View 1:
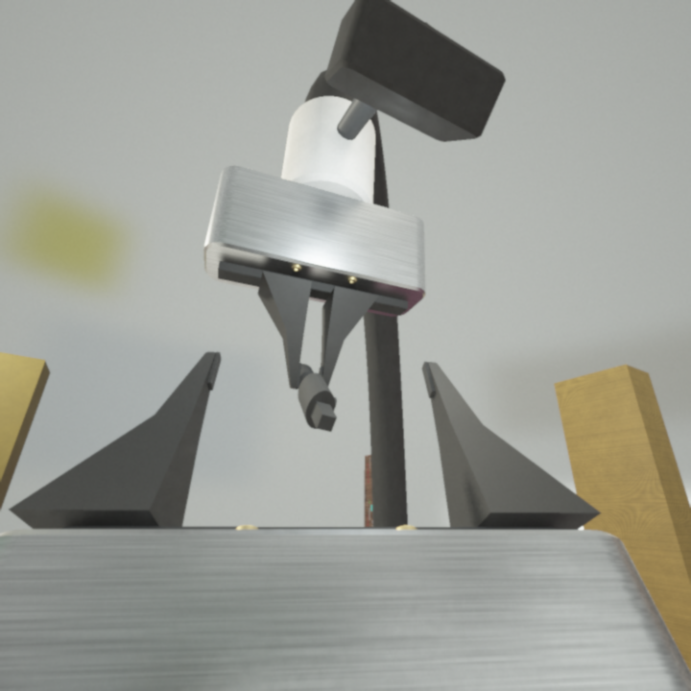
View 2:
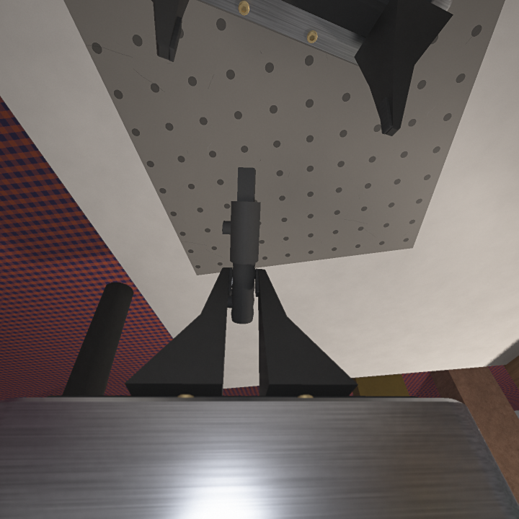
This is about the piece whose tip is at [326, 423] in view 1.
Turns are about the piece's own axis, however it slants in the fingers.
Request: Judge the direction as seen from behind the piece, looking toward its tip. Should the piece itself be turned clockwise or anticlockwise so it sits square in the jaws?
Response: clockwise

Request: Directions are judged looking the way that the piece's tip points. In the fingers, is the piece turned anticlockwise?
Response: yes

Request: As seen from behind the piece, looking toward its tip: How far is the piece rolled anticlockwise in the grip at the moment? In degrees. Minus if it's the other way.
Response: 8
